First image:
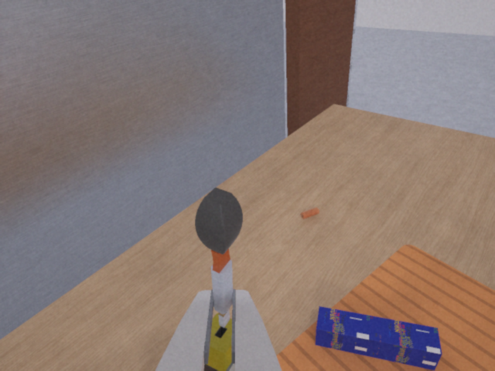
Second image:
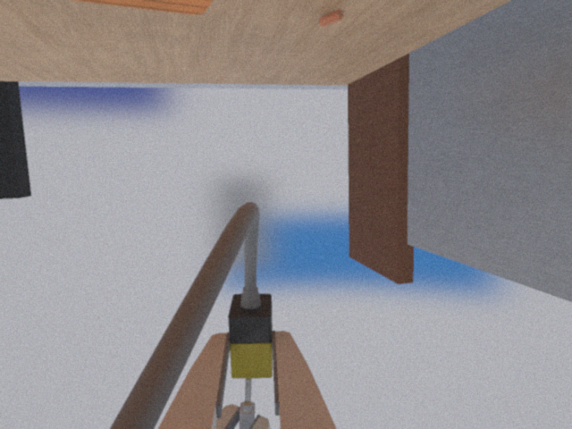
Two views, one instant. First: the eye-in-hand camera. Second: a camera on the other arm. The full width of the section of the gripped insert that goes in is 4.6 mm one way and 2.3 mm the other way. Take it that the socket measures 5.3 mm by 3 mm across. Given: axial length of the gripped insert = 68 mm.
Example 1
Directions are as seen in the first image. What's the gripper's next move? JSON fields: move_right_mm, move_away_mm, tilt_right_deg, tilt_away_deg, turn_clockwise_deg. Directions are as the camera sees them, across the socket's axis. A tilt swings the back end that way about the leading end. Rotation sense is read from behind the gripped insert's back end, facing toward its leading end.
{"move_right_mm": -1.7, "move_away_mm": 0.7, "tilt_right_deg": 0, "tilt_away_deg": 7, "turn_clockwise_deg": -2}

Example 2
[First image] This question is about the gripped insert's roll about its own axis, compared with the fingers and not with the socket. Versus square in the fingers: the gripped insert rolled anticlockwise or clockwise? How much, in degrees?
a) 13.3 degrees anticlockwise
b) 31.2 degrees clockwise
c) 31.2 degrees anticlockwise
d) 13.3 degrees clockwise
b

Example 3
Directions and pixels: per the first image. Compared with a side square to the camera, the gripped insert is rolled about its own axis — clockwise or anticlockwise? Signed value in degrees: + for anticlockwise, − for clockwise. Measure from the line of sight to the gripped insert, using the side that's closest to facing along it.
-35.0
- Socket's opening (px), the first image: (220, 331)
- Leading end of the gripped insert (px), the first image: (224, 323)
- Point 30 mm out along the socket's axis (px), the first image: (218, 280)
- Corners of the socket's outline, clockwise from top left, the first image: (221, 326), (227, 328), (220, 337), (214, 335)
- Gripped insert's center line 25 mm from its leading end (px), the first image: (222, 285)
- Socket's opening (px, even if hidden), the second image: (253, 363)
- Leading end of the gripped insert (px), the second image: (248, 377)
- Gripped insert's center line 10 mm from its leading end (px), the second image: (247, 401)
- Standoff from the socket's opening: 6.1 mm
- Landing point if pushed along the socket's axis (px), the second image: (248, 362)
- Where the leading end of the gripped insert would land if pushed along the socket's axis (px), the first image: (225, 332)

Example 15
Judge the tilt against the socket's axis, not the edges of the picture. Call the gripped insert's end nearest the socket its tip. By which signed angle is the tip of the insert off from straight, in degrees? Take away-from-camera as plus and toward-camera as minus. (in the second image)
+5.9°
